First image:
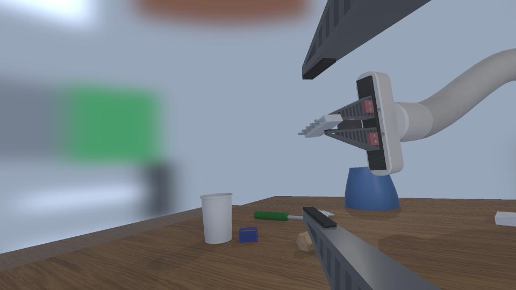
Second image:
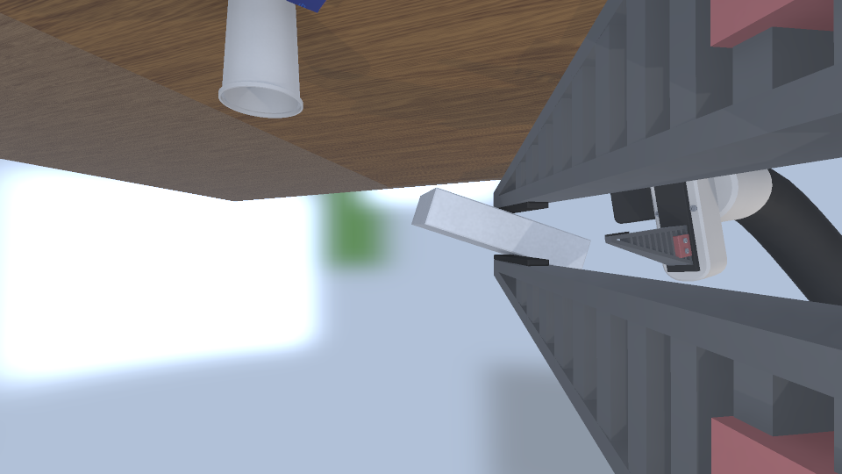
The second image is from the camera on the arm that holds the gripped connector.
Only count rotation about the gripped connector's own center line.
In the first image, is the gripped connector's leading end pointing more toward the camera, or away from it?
toward

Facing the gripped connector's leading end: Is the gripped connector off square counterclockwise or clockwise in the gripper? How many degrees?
18° counterclockwise

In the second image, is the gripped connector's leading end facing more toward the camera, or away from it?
away
